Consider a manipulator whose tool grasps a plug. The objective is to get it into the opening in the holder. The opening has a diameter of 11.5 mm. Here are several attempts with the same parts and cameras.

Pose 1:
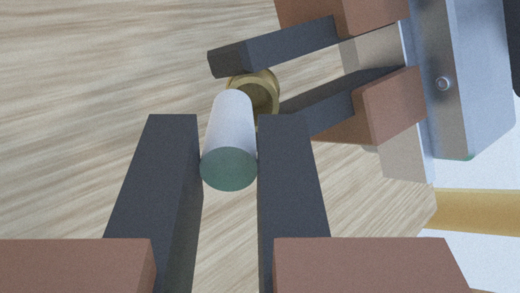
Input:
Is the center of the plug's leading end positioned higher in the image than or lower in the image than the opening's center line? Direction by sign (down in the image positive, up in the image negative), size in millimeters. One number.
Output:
-0.3

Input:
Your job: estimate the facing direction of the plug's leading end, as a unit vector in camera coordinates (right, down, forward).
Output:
[-0.02, -0.59, 0.81]

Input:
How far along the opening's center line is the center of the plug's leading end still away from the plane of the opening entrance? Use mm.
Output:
Can't tell exactly from nearly end-on: probably 0 to 8 mm. A look from the side would settle it.

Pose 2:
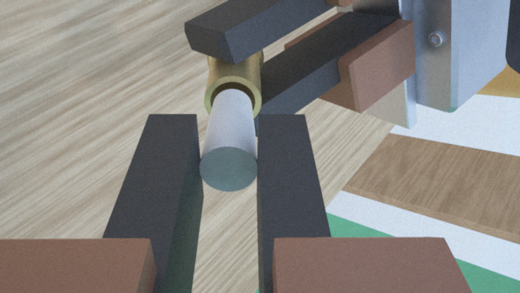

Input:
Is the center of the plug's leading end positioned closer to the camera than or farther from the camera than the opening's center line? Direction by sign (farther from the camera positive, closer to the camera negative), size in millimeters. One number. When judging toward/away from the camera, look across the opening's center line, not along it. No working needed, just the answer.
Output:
0.0

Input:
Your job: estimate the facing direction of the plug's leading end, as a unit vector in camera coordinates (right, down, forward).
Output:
[-0.02, -0.59, 0.81]

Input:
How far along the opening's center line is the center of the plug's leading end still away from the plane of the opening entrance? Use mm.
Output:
2.0 mm

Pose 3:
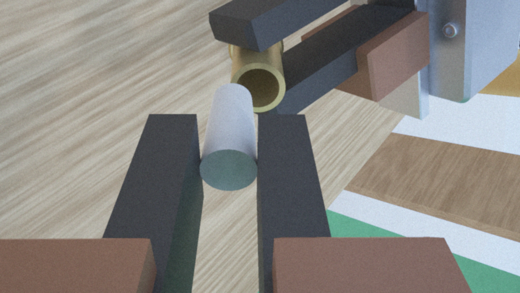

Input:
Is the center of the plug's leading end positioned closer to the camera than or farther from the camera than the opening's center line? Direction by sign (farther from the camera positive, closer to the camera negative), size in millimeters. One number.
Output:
-0.4

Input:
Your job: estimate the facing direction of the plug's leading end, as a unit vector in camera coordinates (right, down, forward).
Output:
[-0.02, -0.65, 0.76]

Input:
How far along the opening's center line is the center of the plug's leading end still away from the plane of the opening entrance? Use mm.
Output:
6.8 mm

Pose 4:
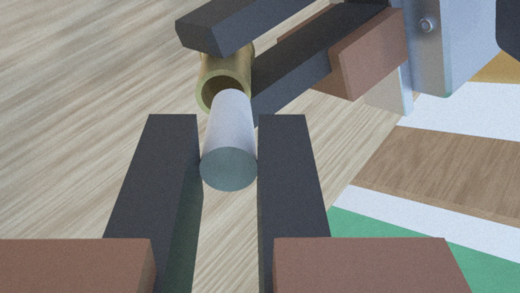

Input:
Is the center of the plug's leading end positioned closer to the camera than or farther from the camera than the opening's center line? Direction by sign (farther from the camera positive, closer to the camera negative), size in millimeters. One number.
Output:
-0.3

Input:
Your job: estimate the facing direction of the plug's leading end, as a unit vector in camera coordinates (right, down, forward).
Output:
[-0.03, -0.59, 0.81]

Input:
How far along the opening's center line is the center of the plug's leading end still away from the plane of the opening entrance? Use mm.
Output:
5.7 mm

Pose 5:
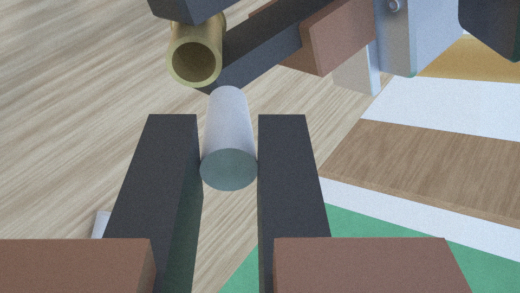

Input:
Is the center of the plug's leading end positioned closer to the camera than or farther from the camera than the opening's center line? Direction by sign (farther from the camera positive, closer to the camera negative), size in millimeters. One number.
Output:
4.9

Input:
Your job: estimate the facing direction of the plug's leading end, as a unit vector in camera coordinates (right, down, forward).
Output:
[-0.07, -0.63, 0.78]

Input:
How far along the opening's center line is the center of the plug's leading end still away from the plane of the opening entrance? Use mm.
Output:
10.8 mm

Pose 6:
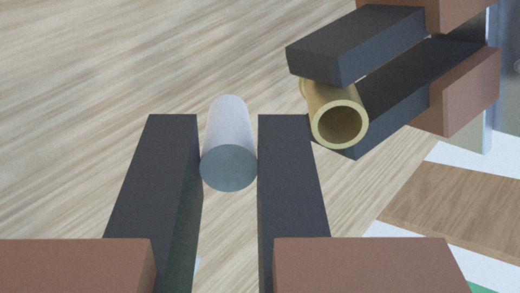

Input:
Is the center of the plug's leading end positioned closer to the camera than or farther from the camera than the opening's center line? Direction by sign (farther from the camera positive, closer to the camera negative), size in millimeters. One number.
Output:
-6.8

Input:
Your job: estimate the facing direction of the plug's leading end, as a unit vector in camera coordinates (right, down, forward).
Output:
[-0.06, -0.52, 0.85]

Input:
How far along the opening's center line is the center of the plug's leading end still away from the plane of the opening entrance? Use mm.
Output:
0.6 mm

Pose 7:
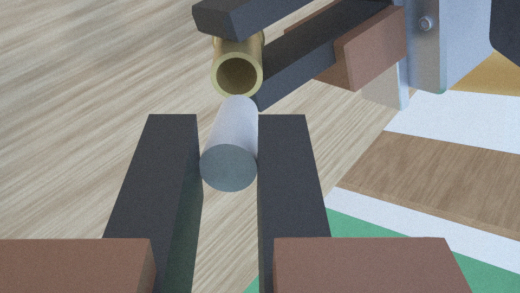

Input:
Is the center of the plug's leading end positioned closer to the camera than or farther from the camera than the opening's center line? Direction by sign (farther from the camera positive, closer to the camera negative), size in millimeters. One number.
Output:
2.6

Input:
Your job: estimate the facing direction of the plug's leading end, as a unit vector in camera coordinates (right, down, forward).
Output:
[0.05, -0.52, 0.85]

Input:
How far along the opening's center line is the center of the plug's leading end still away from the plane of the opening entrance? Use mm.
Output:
14.6 mm
